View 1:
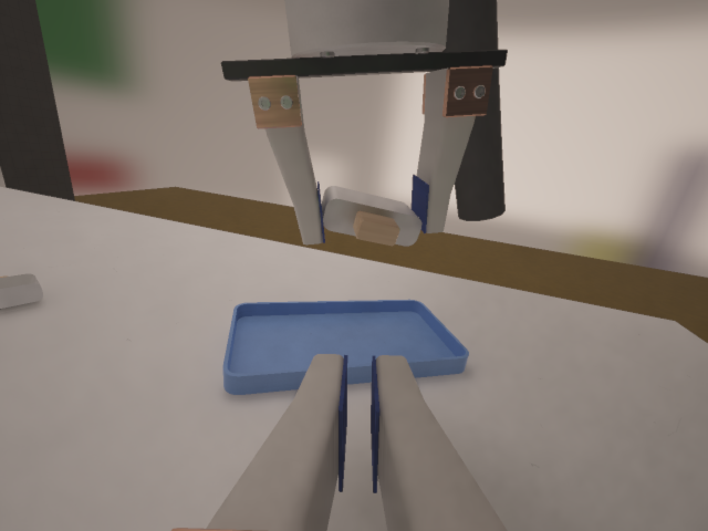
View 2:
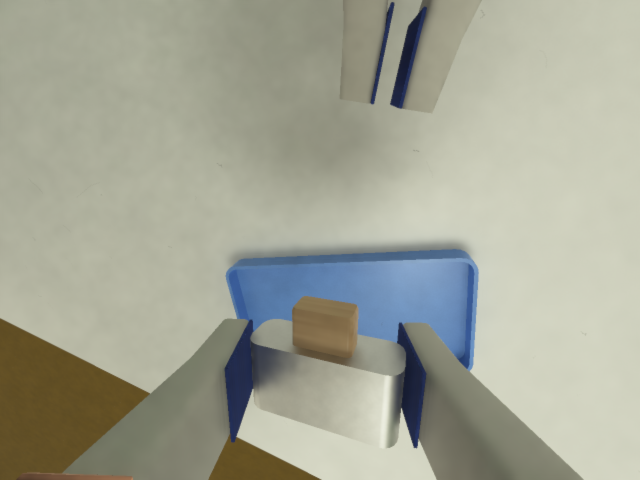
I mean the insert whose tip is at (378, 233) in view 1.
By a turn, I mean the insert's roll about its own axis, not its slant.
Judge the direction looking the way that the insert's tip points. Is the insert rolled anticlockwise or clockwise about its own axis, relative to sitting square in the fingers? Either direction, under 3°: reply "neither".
Anticlockwise
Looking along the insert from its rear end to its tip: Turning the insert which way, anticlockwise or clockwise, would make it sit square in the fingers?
Clockwise
